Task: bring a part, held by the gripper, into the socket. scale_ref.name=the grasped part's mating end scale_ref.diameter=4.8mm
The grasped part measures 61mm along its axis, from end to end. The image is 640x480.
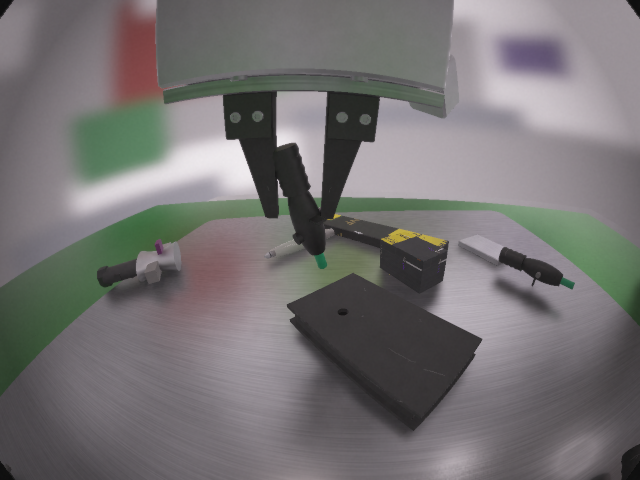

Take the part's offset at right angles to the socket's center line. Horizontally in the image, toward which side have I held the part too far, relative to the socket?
The left.

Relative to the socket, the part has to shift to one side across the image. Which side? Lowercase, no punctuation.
right

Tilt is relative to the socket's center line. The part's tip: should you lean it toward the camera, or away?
toward

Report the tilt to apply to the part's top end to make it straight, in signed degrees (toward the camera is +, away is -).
-11.5°

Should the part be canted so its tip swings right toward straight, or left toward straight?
Left

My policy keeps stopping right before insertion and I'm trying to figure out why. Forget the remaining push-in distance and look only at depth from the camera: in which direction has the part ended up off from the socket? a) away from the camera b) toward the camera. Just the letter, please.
a

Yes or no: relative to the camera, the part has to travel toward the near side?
Yes
